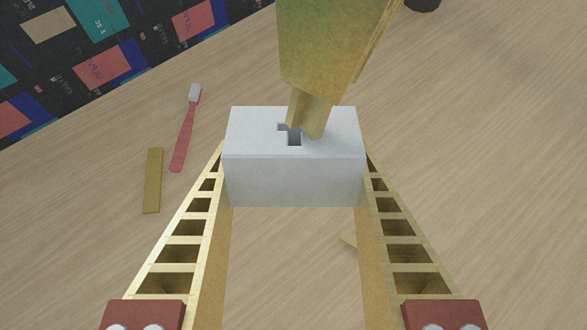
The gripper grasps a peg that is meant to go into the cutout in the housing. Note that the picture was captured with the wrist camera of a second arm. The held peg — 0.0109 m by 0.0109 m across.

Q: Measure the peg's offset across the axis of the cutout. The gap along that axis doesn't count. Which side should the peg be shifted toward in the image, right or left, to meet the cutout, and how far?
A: Left, 4 mm
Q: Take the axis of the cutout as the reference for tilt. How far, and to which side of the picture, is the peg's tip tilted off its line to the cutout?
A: 11° to the left
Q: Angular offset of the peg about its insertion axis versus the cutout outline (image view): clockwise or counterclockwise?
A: counterclockwise
